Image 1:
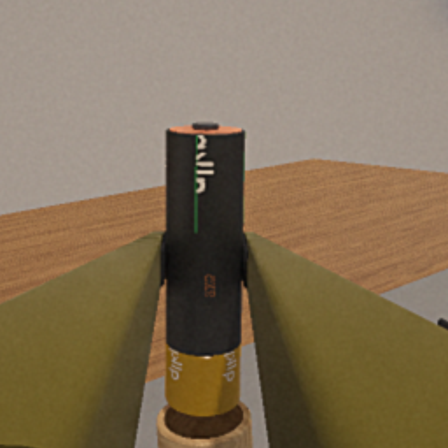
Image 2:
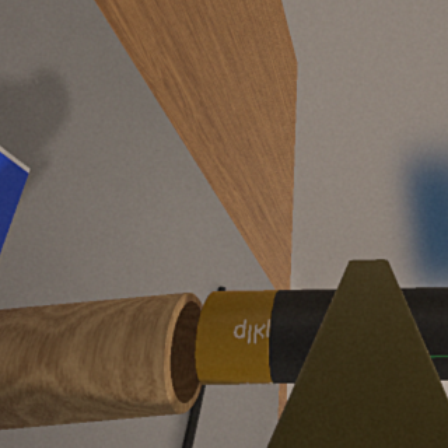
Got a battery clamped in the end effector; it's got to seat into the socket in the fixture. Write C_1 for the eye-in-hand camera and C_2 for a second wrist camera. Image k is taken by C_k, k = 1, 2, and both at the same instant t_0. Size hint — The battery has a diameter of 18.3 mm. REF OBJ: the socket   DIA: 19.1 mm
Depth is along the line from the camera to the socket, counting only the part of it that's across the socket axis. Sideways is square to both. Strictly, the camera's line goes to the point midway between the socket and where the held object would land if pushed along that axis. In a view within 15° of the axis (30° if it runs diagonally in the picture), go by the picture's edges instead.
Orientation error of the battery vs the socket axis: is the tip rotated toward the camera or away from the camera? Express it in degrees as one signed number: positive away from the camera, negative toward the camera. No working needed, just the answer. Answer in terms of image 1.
+1.0
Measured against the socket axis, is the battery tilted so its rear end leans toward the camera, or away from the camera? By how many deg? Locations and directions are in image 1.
1.0° toward
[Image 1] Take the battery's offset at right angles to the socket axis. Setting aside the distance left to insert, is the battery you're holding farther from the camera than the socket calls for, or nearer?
Farther
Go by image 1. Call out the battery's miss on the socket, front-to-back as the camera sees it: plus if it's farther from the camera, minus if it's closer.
+3.5 mm
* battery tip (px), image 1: [202, 396]
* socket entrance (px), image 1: [203, 415]
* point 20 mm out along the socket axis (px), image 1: [198, 335]
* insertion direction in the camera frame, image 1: [0.06, 0.99, 0.12]
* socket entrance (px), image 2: [189, 350]
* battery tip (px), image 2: [208, 336]
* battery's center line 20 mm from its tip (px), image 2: [302, 334]
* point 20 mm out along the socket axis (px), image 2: [285, 341]
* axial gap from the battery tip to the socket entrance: 3.0 mm
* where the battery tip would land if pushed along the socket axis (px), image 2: [194, 337]
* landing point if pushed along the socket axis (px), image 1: [203, 408]
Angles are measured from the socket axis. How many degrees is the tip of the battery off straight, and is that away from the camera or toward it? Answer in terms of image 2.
2.0°, toward the camera
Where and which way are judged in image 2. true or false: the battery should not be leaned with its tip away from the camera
false
